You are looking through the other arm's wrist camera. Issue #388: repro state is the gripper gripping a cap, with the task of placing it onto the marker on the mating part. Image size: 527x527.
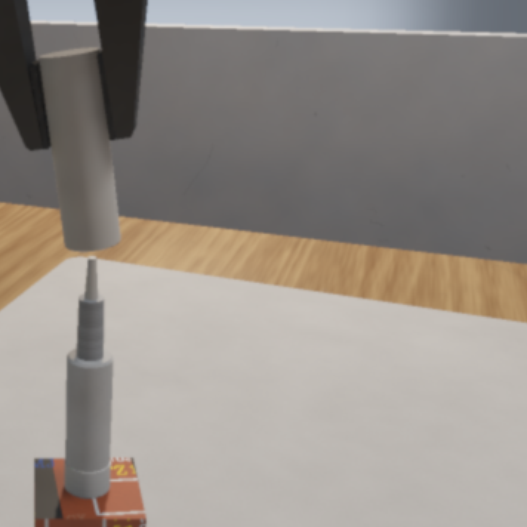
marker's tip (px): [92, 257]
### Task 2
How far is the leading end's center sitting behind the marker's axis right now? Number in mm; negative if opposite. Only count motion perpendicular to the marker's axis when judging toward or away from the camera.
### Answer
-32.0
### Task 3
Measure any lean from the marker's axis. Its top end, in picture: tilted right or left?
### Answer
left
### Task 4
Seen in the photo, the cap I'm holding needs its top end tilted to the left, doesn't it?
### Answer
No
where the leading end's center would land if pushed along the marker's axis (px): [91, 309]
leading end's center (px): [92, 243]
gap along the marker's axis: 14.4 mm
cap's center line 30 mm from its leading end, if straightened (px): [96, 92]
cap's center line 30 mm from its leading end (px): [74, 93]
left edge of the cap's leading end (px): [64, 246]
